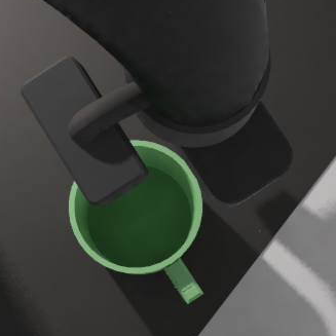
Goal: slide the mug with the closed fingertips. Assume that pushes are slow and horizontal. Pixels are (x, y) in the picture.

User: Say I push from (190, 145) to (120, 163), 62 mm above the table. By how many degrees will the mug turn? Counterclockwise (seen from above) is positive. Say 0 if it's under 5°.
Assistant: 36
